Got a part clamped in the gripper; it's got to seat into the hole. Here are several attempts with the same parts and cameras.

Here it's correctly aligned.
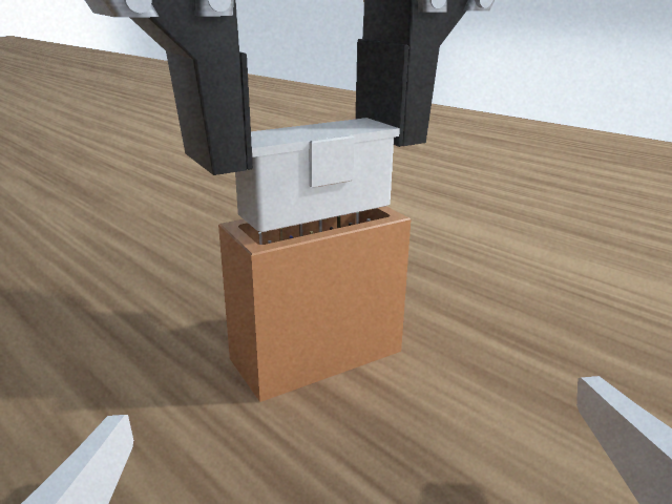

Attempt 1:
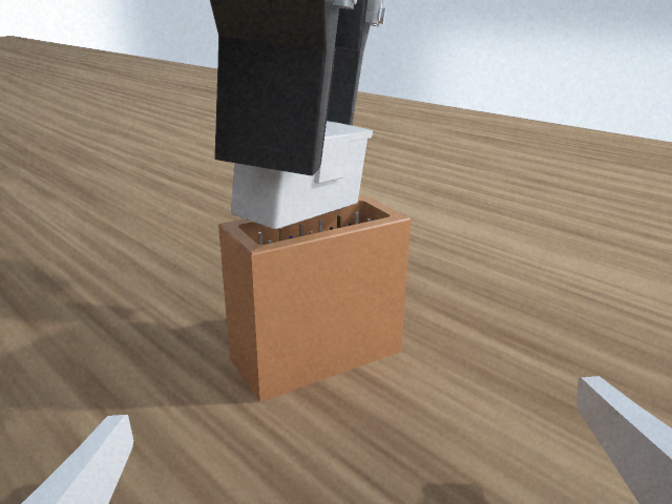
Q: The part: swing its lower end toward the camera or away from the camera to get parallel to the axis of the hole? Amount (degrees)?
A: away, 4.2°
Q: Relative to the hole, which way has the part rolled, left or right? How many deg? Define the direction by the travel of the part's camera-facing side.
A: right, 26.7°
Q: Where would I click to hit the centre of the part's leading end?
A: (299, 208)
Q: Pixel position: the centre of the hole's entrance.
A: (315, 220)
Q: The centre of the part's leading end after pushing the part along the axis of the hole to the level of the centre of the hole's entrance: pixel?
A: (299, 220)

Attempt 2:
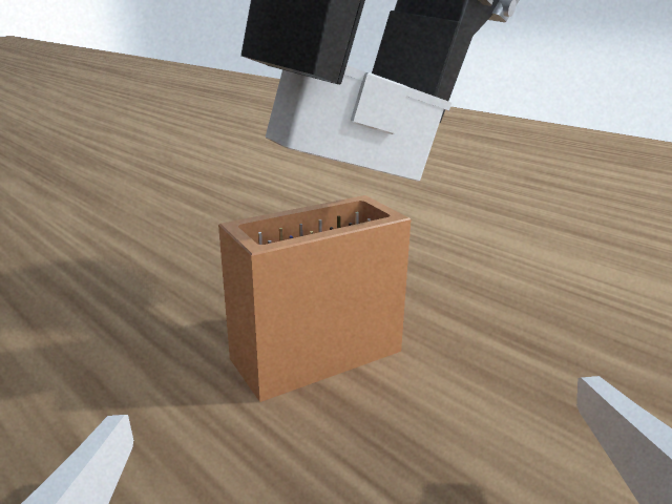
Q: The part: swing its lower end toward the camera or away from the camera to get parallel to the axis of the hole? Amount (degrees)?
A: away, 11.0°
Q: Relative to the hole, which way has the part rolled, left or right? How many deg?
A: left, 4.3°
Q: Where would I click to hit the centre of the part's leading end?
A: (344, 160)
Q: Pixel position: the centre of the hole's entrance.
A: (315, 220)
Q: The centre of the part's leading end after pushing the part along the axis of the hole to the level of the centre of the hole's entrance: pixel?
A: (343, 225)

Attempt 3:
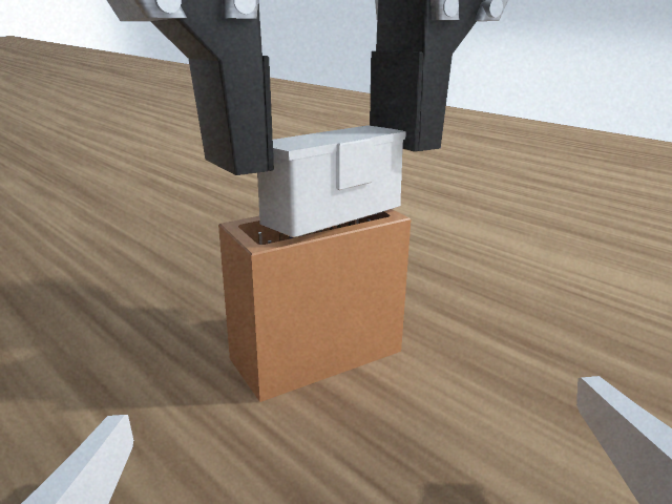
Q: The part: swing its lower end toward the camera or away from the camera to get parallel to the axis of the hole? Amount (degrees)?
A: away, 4.1°
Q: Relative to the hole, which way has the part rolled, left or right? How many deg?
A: right, 11.9°
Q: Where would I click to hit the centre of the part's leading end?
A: (333, 214)
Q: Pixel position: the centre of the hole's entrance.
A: (315, 220)
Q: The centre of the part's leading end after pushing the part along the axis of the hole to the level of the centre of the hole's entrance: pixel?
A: (333, 219)

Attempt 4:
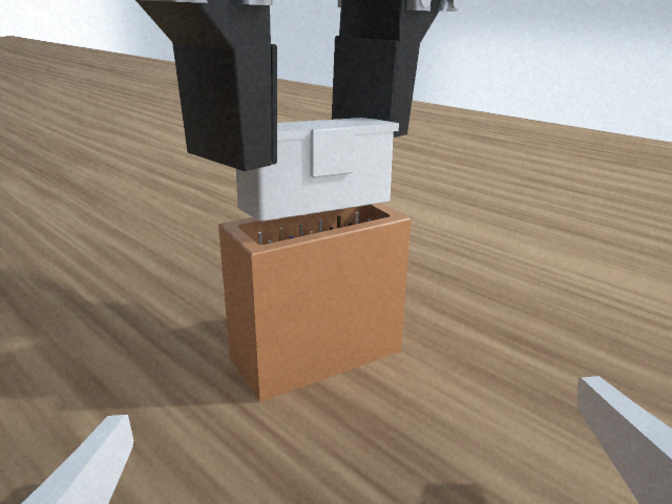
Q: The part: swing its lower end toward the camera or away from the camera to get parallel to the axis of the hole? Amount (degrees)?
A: away, 5.4°
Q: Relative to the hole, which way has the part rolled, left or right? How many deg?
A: right, 1.0°
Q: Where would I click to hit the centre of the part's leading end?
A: (316, 204)
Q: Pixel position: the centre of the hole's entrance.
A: (315, 220)
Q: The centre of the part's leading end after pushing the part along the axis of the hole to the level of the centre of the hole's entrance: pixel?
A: (316, 220)

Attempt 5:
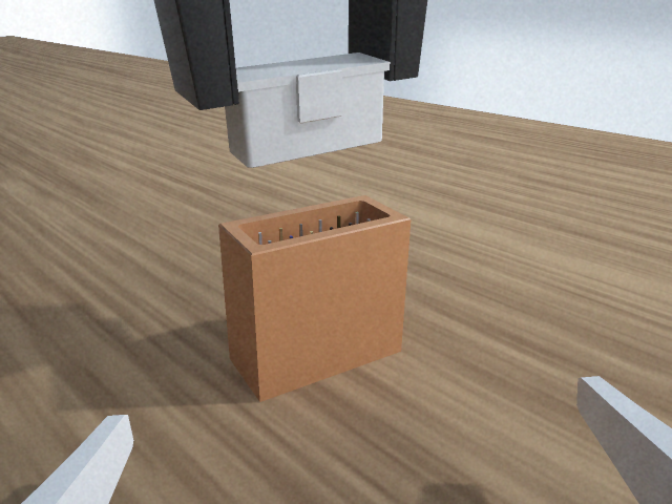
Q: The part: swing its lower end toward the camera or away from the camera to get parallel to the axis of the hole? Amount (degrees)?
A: toward, 4.9°
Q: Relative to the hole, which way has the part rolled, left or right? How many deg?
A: left, 1.8°
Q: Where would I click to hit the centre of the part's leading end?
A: (307, 146)
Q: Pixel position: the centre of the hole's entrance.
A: (315, 220)
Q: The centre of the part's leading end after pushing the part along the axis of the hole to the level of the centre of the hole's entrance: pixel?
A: (307, 210)

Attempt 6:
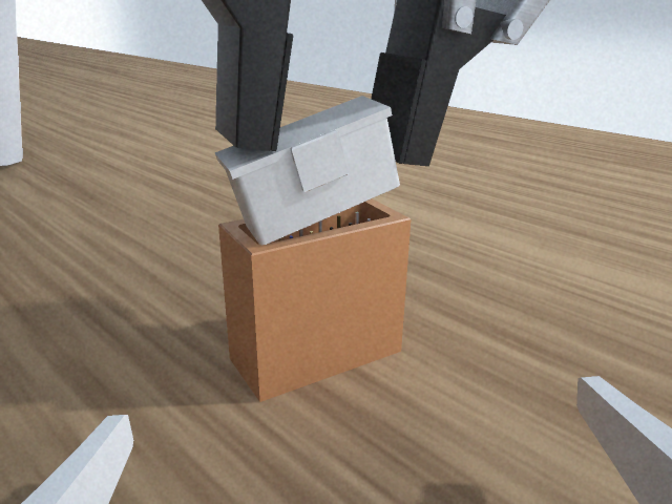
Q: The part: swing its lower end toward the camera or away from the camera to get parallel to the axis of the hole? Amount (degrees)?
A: toward, 7.3°
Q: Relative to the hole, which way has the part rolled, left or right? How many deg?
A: left, 7.4°
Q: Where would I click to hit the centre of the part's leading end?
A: (322, 205)
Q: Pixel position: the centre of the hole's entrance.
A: (315, 220)
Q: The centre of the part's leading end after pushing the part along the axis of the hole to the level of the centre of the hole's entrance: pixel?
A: (322, 225)
